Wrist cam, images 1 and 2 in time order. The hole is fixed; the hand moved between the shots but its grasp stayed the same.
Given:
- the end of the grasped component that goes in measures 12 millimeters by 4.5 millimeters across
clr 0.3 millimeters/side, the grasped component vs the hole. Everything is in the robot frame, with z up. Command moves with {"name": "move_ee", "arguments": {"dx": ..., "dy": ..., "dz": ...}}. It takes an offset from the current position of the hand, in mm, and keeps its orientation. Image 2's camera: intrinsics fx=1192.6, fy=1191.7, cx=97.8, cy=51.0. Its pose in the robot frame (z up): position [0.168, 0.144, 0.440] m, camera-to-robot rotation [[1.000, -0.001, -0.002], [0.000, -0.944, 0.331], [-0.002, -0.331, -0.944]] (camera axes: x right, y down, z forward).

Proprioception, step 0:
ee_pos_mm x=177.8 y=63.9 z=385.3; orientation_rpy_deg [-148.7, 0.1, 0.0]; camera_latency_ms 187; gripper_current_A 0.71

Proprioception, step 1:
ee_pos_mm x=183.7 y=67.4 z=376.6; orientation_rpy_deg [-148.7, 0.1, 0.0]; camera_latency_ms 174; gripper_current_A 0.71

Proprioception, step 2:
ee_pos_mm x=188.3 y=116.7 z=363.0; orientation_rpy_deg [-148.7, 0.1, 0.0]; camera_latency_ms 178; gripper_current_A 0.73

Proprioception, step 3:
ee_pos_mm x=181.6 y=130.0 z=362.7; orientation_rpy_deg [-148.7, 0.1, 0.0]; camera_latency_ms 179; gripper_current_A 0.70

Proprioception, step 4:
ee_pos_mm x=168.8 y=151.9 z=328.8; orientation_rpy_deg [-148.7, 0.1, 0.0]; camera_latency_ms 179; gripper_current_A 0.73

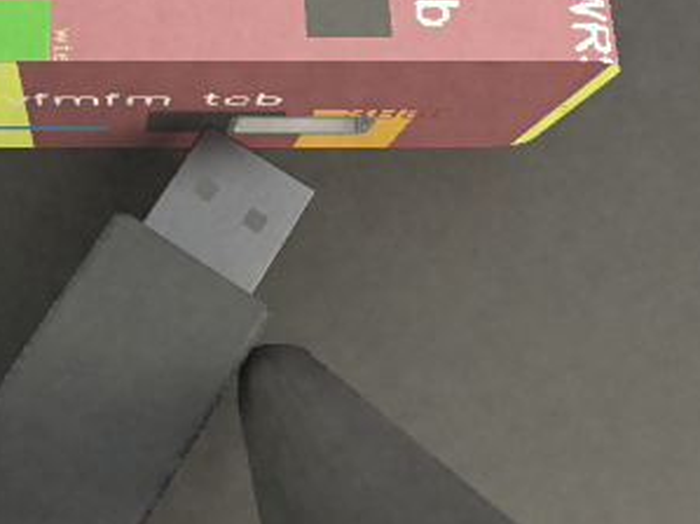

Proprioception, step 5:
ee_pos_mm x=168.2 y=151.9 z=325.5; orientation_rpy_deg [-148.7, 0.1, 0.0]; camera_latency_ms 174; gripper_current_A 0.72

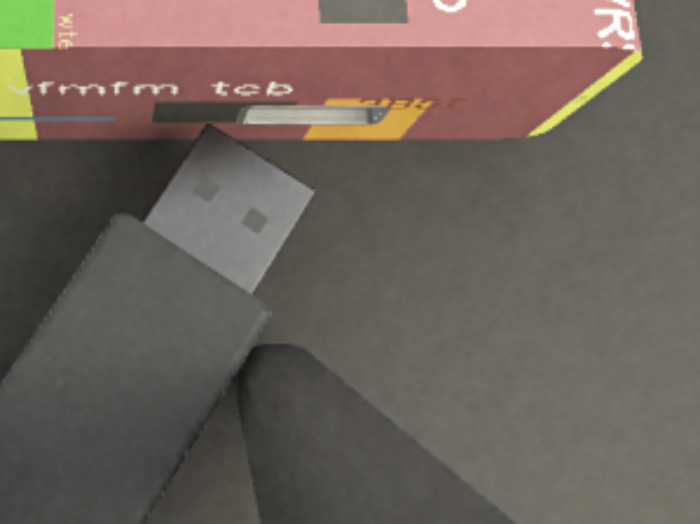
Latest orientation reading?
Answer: [-148.7, 0.1, 0.0]

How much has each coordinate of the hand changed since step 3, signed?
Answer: x=-13.4 y=21.9 z=-37.2
